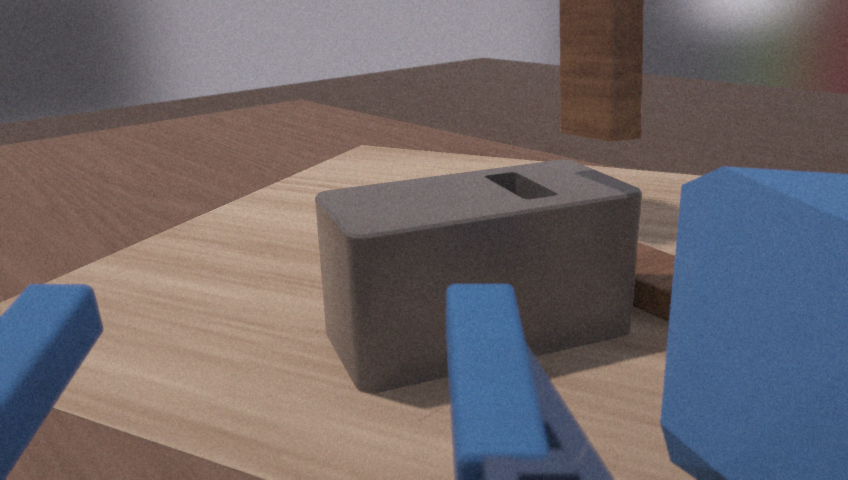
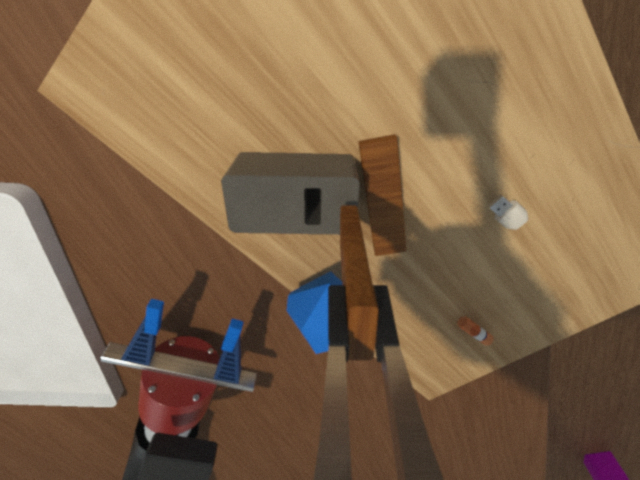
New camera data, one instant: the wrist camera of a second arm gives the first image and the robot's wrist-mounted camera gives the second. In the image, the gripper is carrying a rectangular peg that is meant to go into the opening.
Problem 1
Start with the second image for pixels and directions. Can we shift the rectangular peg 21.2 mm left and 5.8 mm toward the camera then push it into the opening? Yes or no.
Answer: No. Swing the rectangular peg's back end 5° away from the camera, pivoting on its tip. Then make that move, and guide it straight in.
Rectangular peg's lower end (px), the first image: (599, 134)
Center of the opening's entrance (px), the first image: (519, 184)
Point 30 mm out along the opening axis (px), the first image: (522, 74)
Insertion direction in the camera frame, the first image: [0.03, 0.93, 0.35]
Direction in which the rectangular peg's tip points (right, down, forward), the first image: [0.06, 0.96, 0.27]
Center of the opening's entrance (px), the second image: (312, 207)
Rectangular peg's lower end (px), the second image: (348, 225)
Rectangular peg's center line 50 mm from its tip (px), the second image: (354, 272)
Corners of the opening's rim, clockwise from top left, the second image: (304, 187), (321, 188), (321, 225), (304, 224)
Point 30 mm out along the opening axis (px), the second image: (310, 233)
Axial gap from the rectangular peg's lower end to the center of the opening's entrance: 12.7 mm
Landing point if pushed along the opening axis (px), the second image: (347, 214)
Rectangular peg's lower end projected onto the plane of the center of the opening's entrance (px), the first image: (596, 179)
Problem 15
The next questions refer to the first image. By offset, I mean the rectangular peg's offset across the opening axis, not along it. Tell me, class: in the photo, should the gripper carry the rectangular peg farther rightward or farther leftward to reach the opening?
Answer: It should carry it farther leftward.
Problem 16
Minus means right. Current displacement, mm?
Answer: -20.8 mm
